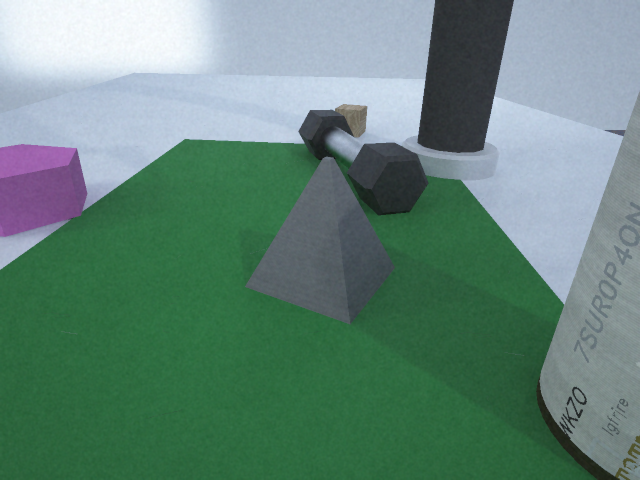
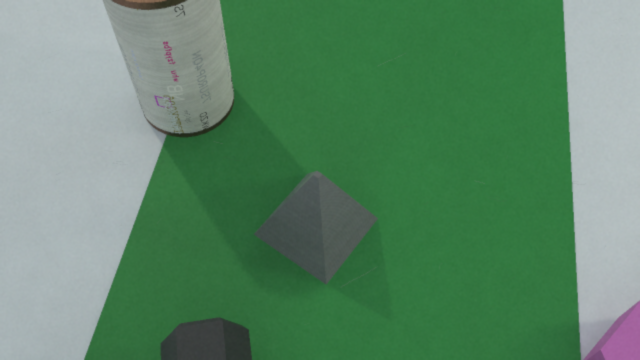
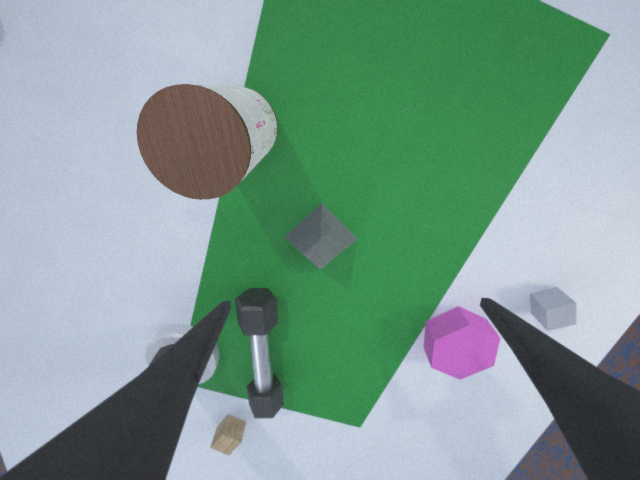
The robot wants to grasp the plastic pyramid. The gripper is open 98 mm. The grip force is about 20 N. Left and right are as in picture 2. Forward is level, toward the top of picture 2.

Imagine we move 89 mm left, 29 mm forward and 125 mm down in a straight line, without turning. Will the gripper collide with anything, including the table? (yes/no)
yes
